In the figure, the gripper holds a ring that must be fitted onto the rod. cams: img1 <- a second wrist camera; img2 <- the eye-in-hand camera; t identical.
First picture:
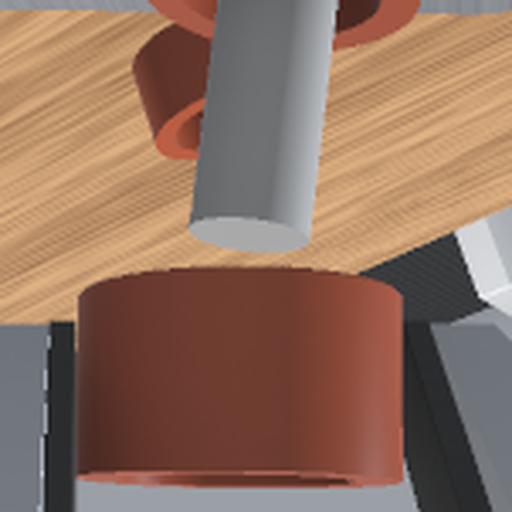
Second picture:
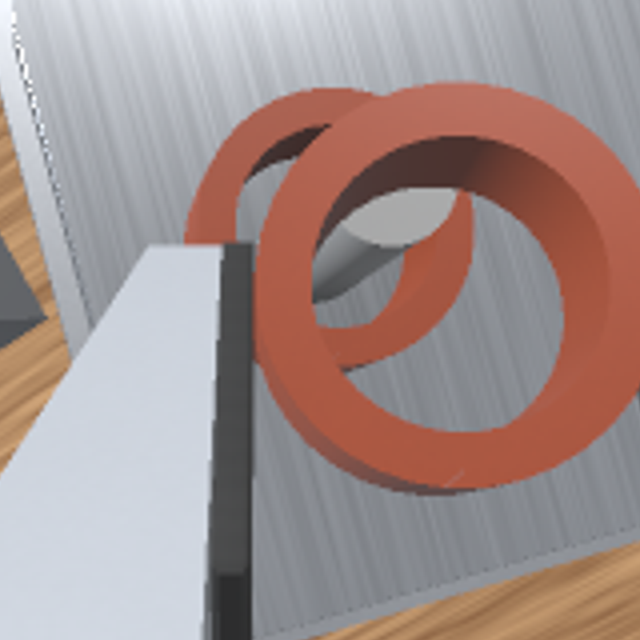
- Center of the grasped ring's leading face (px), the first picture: (238, 298)
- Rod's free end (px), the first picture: (248, 235)
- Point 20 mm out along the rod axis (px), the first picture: (224, 432)
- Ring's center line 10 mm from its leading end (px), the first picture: (237, 409)
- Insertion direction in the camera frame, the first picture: [0.13, -0.98, 0.13]
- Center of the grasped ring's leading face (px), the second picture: (432, 315)
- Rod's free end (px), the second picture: (390, 176)
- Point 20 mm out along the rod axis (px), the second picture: (446, 124)
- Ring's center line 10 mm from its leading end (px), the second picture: (449, 296)
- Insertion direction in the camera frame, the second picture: [-0.13, 0.09, 0.99]
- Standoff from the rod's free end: 9.5 mm
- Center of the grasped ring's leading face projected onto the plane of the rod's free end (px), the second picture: (406, 327)
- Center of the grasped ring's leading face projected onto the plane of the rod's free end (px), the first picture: (250, 196)

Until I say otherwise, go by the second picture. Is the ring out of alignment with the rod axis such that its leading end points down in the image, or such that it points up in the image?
Down

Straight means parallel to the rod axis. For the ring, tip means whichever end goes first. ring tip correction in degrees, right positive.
-7

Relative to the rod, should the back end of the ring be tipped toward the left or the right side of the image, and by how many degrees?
Toward the right side, 7 degrees

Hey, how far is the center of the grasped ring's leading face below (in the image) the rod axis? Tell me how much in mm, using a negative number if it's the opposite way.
13.0
